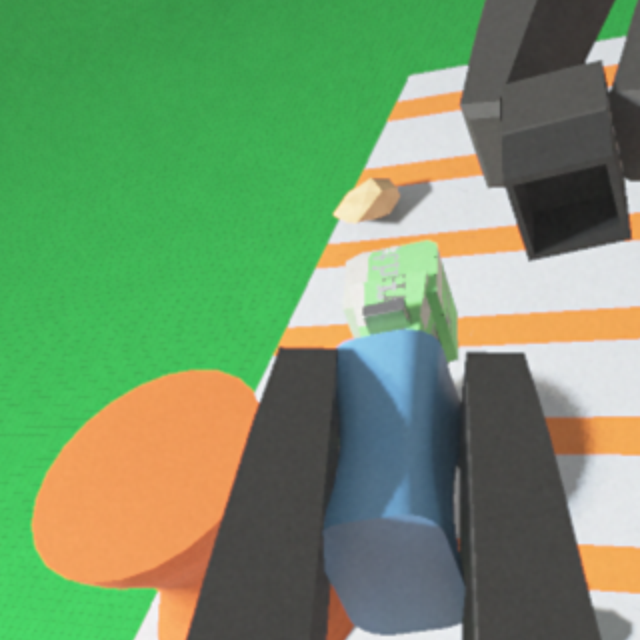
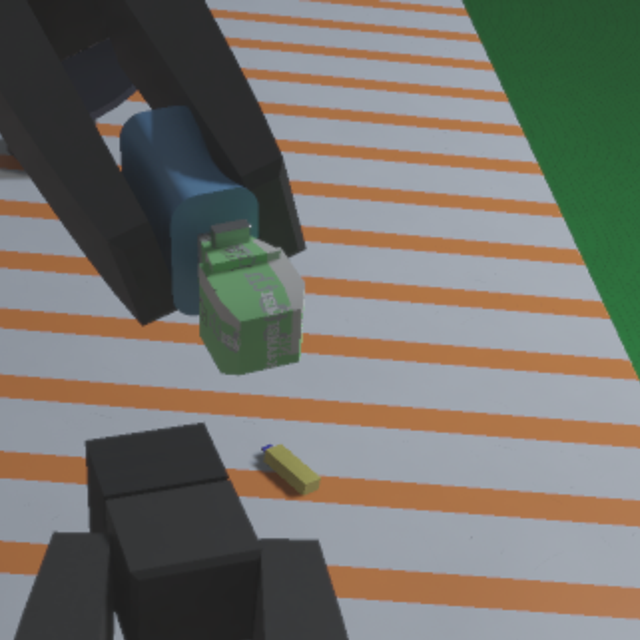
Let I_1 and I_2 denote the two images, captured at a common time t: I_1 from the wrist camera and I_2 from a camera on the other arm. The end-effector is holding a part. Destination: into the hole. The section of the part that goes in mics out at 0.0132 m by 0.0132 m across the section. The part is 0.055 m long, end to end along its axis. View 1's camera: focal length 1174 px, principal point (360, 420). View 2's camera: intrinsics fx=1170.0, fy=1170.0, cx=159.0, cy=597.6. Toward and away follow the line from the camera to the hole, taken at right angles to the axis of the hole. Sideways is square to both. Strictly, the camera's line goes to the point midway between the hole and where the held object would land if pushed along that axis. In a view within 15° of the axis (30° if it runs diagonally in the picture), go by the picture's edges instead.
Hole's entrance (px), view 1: (568, 211)
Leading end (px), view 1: (403, 272)
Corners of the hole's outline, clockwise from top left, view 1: (512, 185), (606, 163), (623, 235), (534, 254)
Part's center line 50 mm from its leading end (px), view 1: (396, 541)
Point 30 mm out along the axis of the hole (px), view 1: (577, 347)
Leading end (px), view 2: (270, 342)
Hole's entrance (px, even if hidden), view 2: (145, 478)
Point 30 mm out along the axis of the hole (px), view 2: (99, 360)
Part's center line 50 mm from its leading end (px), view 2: (170, 183)
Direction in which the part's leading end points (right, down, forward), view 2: [0.29, 0.71, -0.65]
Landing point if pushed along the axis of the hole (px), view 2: (306, 406)
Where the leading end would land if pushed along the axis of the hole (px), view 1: (408, 203)
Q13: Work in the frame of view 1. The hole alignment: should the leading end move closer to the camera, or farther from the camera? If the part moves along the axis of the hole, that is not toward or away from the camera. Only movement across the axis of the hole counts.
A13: Farther
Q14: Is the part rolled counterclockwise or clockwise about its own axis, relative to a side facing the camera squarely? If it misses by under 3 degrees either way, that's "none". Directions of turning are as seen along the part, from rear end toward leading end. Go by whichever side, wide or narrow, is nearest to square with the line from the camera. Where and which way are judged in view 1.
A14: Counterclockwise
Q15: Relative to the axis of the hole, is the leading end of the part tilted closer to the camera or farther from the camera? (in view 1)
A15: Farther
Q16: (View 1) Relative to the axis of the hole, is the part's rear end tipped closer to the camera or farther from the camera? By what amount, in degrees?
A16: Closer, 2.2 degrees
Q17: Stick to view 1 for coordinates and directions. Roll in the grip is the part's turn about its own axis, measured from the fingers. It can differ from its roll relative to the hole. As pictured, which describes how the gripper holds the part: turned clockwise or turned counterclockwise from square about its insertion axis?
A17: It's held turned counterclockwise from square.
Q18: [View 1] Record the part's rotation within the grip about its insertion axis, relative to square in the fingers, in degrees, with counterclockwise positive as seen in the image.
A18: +16.0°
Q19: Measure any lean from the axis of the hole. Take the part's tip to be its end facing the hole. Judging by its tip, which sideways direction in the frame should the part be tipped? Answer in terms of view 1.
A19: Right
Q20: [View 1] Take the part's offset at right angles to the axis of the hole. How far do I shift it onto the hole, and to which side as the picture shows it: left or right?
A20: 25 mm to the right
